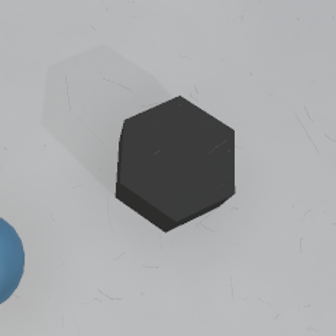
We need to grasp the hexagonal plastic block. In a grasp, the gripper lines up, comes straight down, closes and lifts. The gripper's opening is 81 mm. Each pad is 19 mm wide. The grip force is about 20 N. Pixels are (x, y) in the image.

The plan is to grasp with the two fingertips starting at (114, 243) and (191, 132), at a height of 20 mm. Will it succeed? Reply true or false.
false
